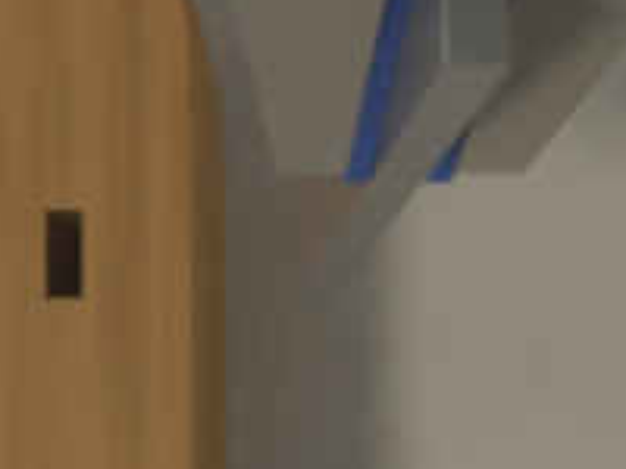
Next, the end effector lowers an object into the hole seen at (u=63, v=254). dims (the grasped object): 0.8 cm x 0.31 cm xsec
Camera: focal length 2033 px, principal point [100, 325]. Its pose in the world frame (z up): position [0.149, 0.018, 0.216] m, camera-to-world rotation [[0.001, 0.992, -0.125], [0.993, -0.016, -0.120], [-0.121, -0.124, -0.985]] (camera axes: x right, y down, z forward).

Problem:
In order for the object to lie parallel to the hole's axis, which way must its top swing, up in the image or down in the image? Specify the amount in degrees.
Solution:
Down, 0.8°

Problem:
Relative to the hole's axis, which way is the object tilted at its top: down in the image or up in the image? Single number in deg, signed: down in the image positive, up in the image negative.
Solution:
-0.8

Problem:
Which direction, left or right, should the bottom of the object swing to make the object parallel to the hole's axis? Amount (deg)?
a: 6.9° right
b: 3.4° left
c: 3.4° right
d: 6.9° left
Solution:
a

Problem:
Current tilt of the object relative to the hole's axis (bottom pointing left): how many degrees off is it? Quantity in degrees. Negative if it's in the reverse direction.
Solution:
6.9

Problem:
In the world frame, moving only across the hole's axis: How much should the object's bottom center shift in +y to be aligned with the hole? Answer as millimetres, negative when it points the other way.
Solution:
-22

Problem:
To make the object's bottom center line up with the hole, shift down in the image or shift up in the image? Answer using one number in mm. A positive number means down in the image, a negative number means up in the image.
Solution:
-4

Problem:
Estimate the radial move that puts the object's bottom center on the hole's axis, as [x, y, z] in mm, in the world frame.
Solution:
[-4.0, -22.4, 0.0]

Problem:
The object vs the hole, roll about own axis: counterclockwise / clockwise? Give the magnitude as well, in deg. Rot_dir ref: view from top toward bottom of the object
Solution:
0.0°

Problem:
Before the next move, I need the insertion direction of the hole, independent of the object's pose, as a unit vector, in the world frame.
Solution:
[0.00, 0.00, -1.00]
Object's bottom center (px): [305, 263]
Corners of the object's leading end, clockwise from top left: [286, 215], [323, 215], [324, 311], [287, 311]
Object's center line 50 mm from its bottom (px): [392, 117]
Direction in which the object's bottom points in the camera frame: [0.00, 0.14, 0.99]

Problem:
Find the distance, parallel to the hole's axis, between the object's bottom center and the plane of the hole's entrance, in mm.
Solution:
Hard to tell from nearly end-on: roughly 4 to 24 mm. A look from the side would help.
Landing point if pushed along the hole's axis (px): [309, 292]
